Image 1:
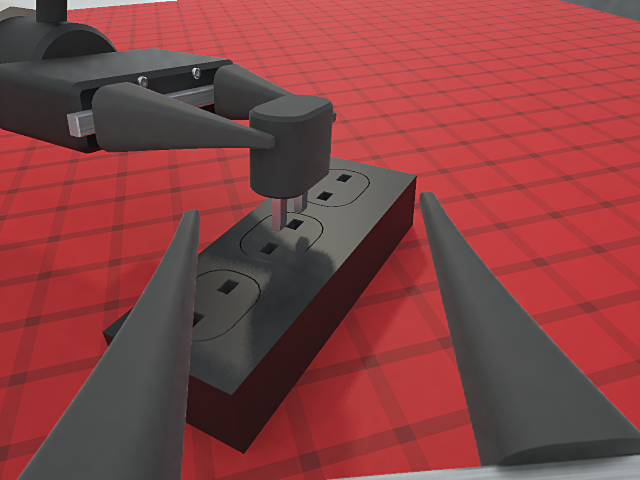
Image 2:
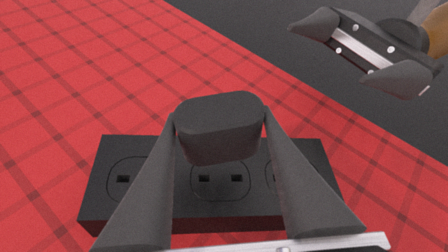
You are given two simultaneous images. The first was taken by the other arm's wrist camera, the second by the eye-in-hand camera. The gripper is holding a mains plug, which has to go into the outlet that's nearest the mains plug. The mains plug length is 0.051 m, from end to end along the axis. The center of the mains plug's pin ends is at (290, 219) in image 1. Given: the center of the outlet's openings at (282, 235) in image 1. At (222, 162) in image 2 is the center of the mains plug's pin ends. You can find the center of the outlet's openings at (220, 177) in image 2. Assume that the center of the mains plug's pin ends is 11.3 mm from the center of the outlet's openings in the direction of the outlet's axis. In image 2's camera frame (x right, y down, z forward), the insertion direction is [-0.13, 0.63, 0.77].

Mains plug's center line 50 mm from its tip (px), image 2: (218, 110)
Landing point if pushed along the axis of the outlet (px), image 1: (291, 239)

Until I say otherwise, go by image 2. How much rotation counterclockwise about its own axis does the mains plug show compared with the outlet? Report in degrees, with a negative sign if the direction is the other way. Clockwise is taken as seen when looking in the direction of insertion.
7

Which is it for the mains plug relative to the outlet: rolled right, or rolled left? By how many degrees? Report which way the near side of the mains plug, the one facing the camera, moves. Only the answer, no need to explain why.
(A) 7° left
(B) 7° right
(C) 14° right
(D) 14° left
B
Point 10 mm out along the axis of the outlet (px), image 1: (280, 217)

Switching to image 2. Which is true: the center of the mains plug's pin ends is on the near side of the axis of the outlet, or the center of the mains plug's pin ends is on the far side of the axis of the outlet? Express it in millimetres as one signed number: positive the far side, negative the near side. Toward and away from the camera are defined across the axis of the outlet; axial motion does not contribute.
5.6

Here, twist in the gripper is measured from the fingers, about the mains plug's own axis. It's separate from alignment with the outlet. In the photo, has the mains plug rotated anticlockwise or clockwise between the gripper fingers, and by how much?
It has rotated 7° anticlockwise between the fingers.

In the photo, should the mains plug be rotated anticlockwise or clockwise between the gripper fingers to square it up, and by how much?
It should be rotated 7° clockwise between the fingers.

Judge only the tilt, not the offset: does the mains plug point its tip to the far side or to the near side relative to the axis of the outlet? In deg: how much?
Far side, 2°

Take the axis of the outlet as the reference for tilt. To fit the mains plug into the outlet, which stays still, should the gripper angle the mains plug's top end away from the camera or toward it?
Angle the top end 2 degrees away from the camera.
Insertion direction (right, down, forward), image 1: [0.03, 0.82, 0.57]

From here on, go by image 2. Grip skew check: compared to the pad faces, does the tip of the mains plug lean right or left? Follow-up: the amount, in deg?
0°

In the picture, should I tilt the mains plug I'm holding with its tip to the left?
Yes

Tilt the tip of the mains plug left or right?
Left
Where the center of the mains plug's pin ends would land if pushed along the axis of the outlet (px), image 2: (220, 170)
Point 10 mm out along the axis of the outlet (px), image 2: (222, 170)

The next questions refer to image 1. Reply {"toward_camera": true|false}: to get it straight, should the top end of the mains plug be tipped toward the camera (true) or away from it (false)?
{"toward_camera": true}

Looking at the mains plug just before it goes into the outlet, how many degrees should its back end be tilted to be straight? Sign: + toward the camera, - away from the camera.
+8°

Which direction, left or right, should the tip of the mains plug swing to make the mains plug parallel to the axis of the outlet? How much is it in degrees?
Right, 6°
